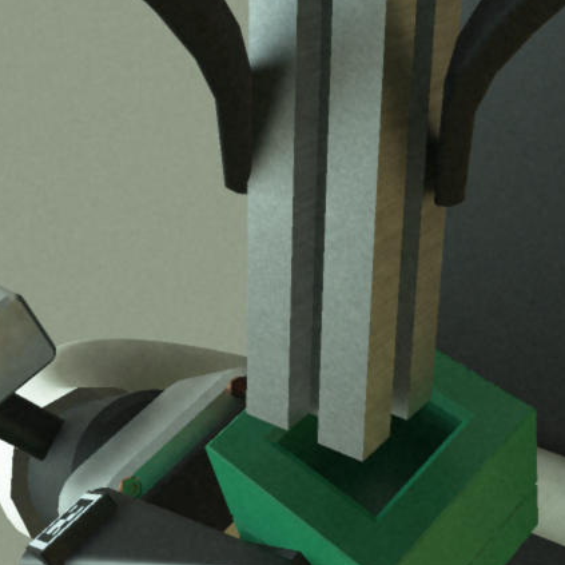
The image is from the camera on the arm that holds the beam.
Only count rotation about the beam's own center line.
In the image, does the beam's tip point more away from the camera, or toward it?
Away
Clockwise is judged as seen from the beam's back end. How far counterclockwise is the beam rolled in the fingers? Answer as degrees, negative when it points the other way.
-28
